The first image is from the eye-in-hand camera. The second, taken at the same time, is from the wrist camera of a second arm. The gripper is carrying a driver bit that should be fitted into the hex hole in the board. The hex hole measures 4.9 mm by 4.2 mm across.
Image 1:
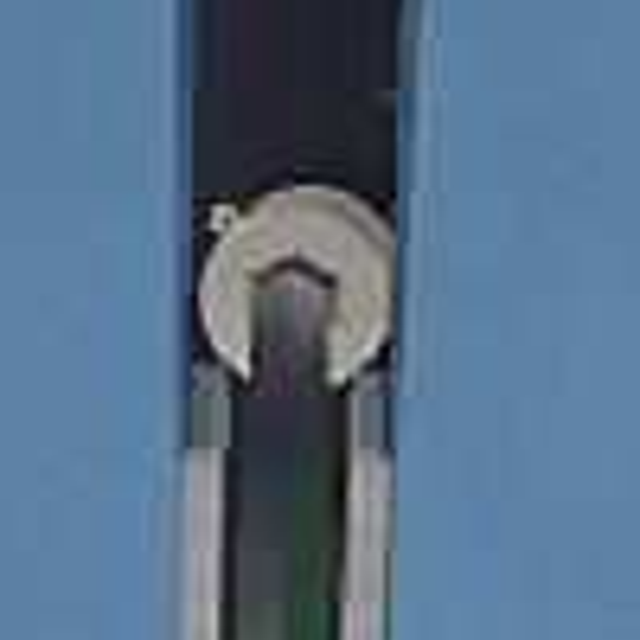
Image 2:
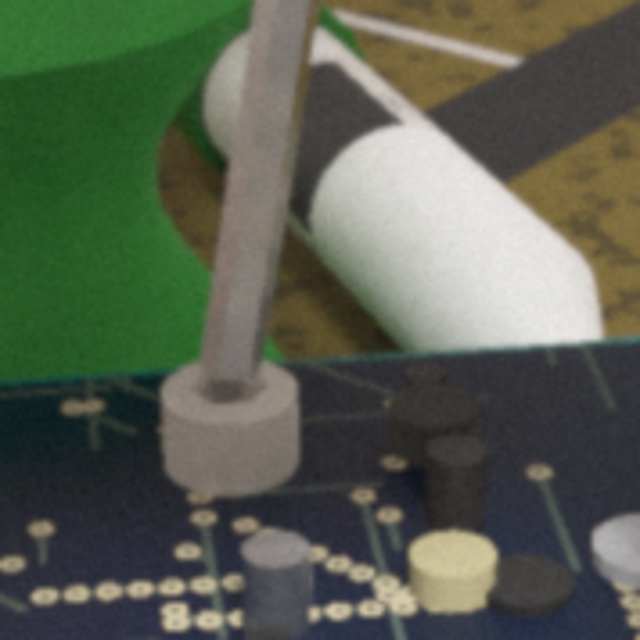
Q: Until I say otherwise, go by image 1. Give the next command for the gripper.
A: Swing the driver bit's back end 8° left and 11° up in the image, pivoting on its tip. Then guide it straight in.
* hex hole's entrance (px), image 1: [293, 301]
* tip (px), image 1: [290, 306]
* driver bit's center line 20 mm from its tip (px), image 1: [286, 476]
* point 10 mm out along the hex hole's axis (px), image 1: [262, 345]
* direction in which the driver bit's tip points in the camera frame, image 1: [0.04, -0.61, 0.79]
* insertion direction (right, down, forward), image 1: [0.18, -0.43, 0.88]
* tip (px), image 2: [229, 375]
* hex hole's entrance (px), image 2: [229, 386]
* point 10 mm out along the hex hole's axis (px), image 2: [225, 266]
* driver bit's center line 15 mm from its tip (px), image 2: [259, 182]
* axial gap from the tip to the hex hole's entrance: 1.0 mm
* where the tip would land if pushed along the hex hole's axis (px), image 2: [229, 386]
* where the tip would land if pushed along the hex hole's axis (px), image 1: [293, 302]
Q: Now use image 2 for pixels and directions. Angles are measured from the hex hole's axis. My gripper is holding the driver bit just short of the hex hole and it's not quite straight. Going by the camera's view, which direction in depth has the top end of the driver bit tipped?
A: Away from the camera
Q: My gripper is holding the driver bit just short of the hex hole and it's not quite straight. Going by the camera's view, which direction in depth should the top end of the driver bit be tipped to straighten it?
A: Toward the camera
